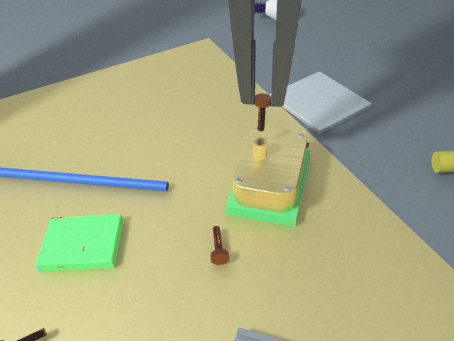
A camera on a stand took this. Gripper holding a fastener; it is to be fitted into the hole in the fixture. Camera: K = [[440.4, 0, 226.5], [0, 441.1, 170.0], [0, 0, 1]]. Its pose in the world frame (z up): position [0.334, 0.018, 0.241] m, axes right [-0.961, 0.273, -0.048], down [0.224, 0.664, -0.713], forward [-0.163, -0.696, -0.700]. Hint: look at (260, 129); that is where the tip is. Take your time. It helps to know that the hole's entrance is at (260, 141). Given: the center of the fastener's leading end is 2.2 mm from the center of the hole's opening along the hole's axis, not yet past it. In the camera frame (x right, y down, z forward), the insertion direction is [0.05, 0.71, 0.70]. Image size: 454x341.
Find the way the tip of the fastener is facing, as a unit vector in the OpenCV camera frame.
[0.00, 0.77, 0.64]

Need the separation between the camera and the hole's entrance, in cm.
30.7 cm

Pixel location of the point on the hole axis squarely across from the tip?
(260, 139)

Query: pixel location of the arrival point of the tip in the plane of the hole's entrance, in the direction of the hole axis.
(260, 132)

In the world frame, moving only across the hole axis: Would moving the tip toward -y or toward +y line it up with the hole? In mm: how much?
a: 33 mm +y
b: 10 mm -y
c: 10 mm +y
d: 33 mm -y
c

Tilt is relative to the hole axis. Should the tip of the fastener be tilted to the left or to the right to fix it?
The tip should be tilted to the right.

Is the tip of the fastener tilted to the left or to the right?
The tip is tilted to the left.

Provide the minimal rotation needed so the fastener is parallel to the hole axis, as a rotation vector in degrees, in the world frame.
[-4, 4, 0]

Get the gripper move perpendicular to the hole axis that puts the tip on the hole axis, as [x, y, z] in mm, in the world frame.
[3.9, 9.9, 0.0]

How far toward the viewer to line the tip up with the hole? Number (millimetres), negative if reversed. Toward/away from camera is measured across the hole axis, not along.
11

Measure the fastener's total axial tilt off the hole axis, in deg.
6
